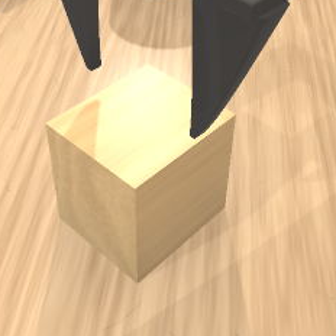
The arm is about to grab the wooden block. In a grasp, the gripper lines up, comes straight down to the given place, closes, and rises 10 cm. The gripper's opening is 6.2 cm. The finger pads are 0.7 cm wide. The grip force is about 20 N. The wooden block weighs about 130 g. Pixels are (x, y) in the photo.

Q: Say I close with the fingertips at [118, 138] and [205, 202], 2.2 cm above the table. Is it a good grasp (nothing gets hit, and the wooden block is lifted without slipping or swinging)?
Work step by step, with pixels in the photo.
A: Way in: clear.
The fingers overlap it by 4.1 cm from their tips.
Width at the pads: 5.5 cm
Once gripped, the pads press on it head-on.
Weight: about 130 g
Center of mass: [143, 168], 1.2 cm horizontally from the middle of where it's gripped
The pads can hold that.
Answer: Yes.
